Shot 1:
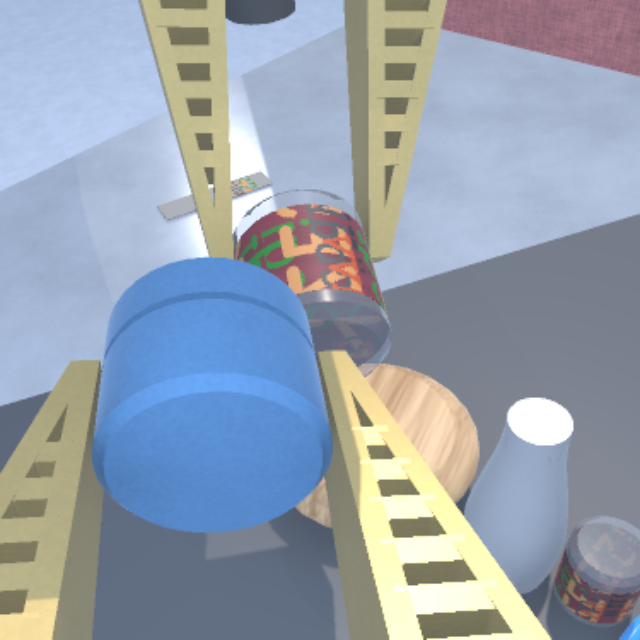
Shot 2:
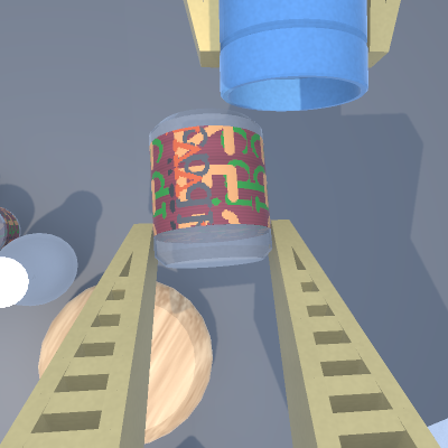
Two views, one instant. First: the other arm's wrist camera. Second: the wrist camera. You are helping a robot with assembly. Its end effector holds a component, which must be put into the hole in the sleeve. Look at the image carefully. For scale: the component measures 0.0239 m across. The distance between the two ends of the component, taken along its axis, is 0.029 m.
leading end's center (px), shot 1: (321,360)
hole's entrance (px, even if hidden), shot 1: (209,340)
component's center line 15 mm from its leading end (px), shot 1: (307,290)
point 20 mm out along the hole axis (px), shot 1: (206,261)
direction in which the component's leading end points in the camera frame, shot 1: [0.13, 0.81, -0.57]
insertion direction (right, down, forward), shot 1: [0.10, 0.68, -0.73]
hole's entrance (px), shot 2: (293,96)
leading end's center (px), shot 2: (205,127)
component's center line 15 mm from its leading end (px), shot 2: (210,195)
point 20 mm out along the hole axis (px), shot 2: (295,196)
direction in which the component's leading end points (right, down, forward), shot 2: [-0.08, -0.98, 0.17]
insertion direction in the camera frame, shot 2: [-0.03, -1.00, -0.02]
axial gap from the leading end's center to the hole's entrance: 4 mm
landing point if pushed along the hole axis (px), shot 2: (205,106)
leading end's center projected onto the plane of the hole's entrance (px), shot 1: (325,379)
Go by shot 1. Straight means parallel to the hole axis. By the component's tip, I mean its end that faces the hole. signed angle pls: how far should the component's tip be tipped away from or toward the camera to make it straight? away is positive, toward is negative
-12°
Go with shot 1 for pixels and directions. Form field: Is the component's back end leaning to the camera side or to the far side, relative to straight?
The back end leans 12° to the camera side.
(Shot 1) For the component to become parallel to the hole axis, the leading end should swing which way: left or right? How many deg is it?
1° left
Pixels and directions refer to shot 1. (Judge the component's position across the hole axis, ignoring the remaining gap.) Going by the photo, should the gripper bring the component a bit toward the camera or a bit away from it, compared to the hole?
A bit toward the camera, 11 mm.
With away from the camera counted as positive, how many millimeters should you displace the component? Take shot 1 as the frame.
-11 mm
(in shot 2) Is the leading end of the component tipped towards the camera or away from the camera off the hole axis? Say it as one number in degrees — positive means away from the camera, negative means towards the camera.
11
